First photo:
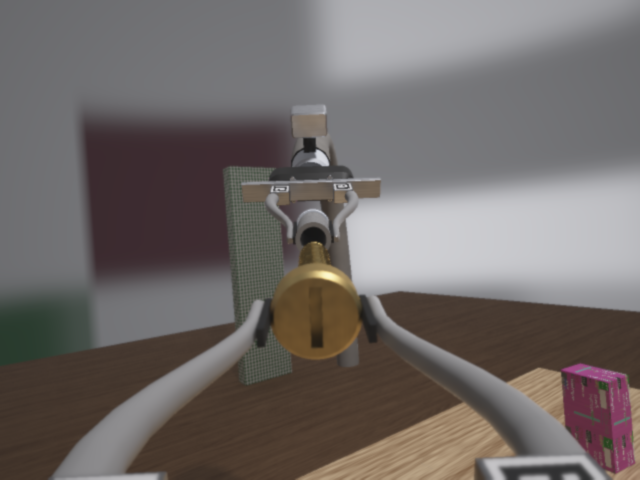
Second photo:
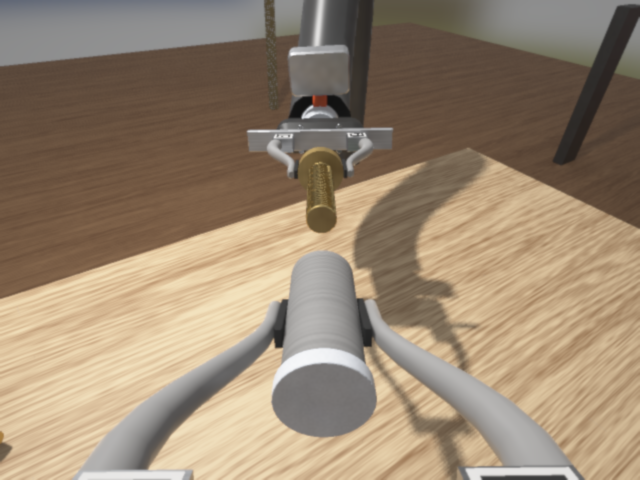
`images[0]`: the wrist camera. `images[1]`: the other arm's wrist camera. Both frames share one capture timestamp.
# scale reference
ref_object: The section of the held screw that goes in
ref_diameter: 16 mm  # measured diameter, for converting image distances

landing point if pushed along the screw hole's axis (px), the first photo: [313, 238]
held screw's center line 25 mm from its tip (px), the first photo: [314, 268]
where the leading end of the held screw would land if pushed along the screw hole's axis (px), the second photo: [322, 275]
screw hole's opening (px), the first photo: [313, 239]
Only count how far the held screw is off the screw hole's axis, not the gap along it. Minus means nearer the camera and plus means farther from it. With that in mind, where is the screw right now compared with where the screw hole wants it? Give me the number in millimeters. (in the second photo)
-0.9 mm
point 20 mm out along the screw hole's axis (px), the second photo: [321, 252]
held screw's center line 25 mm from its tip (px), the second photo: [321, 201]
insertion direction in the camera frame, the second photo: [0.00, 0.45, -0.89]
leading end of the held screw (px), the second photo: [321, 220]
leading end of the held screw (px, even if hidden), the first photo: [313, 256]
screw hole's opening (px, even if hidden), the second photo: [322, 277]
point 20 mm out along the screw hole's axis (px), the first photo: [313, 245]
